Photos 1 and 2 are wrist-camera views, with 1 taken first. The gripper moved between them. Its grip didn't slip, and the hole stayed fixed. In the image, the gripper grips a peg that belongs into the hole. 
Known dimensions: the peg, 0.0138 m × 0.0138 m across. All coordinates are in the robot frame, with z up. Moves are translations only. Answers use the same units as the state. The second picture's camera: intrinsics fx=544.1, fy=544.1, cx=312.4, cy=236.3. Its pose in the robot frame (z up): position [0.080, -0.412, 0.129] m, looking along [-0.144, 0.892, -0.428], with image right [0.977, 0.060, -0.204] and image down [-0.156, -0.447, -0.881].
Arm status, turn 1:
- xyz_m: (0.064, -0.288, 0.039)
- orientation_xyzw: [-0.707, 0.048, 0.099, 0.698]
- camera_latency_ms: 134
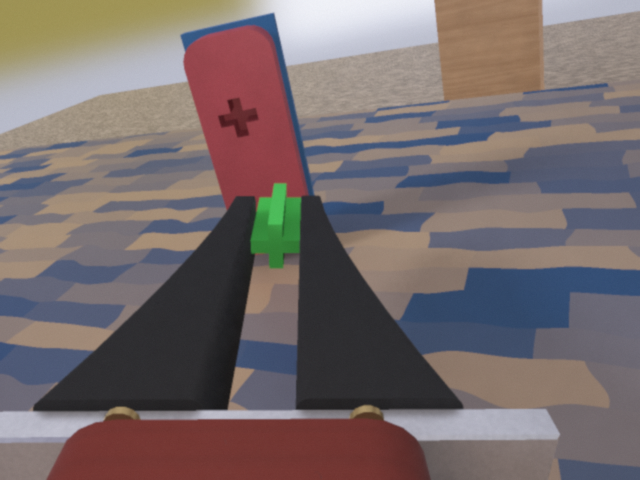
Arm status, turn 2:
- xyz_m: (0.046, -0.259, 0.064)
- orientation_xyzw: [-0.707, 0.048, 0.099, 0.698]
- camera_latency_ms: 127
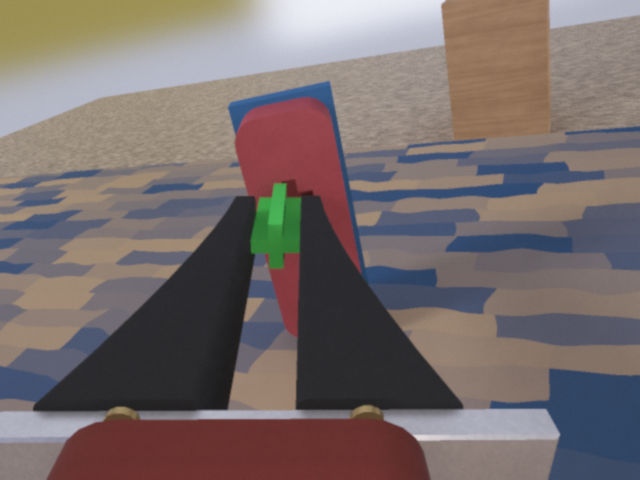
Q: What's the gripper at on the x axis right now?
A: 0.046 m

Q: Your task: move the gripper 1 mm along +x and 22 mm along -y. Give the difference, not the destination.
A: (0.001, -0.022, 0.000)
